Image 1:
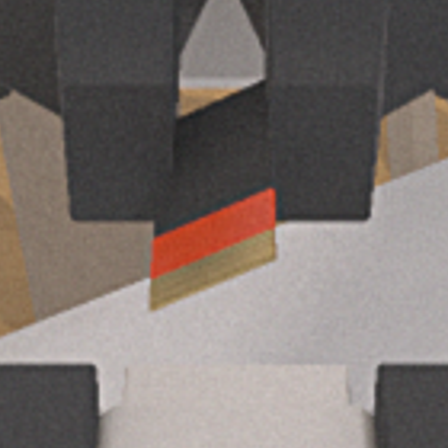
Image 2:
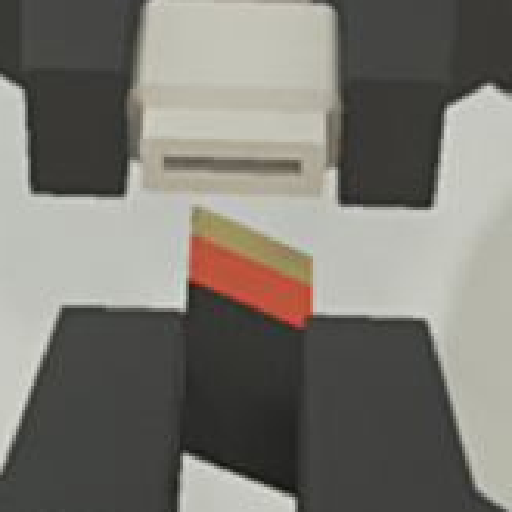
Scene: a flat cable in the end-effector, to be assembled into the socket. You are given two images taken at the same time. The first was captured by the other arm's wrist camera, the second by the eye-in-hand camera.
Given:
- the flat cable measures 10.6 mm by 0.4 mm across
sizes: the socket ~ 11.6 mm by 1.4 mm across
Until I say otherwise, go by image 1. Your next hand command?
Turn the flat cable 26° counterclockwise, as seen from its rear end. Move the flat cable 2 mm right and 1 mm away from the camera. Then guide it straight in.
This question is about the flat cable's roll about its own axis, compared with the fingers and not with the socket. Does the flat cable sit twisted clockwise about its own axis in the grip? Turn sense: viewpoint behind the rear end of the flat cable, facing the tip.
Yes
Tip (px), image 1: (211, 284)
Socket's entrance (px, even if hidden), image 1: (236, 396)
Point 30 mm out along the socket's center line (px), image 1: (236, 178)
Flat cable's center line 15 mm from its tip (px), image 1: (213, 184)
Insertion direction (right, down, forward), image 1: [0.00, 0.65, -0.76]
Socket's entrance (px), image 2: (232, 167)
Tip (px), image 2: (253, 232)
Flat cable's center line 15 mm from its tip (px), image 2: (249, 347)
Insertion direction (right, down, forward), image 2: [0.02, -0.64, 0.77]
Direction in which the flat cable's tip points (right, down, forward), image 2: [0.02, -0.65, 0.76]
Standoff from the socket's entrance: 12 mm
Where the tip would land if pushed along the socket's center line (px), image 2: (255, 153)
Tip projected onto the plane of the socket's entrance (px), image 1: (209, 380)
